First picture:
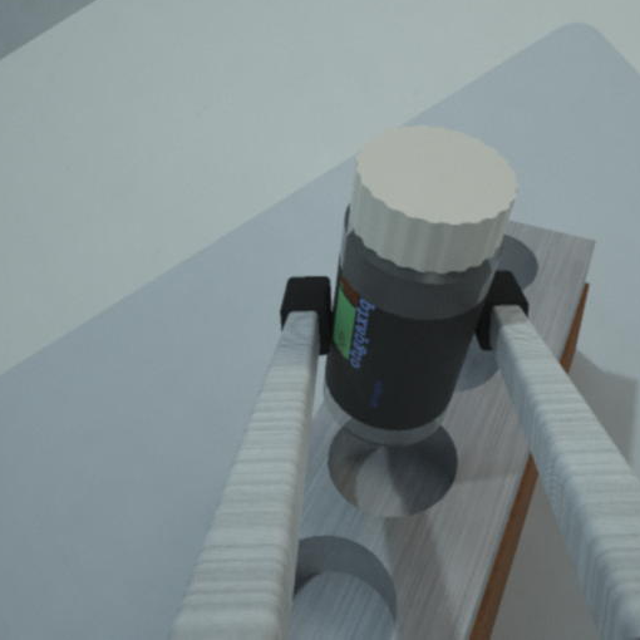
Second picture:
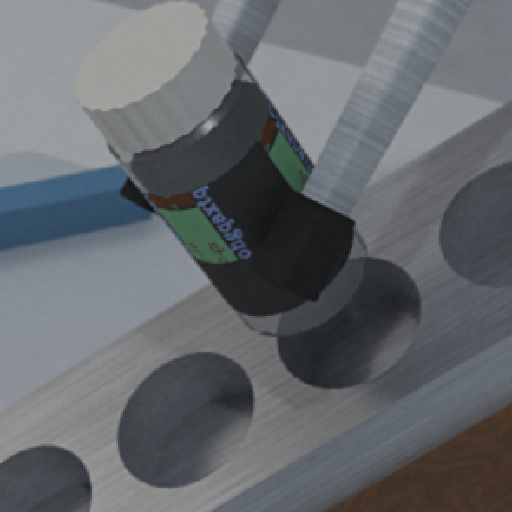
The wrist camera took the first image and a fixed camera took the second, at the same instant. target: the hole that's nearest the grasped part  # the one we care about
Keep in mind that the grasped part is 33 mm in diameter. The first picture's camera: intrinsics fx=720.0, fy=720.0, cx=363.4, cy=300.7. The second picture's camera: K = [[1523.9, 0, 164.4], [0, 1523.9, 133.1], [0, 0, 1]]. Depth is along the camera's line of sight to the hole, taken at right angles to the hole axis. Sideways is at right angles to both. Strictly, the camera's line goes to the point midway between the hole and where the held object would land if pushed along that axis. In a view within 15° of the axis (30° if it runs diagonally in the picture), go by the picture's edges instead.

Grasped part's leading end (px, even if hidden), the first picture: [384, 396]
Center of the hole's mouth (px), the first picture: [392, 458]
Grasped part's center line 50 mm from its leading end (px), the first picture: [417, 257]
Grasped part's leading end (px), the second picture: [305, 283]
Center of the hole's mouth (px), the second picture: [347, 321]
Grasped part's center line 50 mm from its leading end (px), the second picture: [194, 131]
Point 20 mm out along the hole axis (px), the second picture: [314, 273]
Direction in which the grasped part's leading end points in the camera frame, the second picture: [0.51, 0.68, 0.53]
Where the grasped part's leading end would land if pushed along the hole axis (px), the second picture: [343, 336]
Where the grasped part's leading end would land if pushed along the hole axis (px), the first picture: [385, 446]
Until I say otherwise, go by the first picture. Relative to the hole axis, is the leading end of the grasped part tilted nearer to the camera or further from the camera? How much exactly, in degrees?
Further, 1.9 degrees
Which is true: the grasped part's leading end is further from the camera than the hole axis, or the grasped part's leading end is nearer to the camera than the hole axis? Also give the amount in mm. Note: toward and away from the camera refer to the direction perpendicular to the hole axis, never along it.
Further, 3.8 mm
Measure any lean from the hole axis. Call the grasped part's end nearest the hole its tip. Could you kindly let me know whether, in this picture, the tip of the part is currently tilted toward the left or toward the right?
The tip is tilted toward the left.
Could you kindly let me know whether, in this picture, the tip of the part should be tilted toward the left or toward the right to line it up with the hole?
The tip should be tilted toward the right.
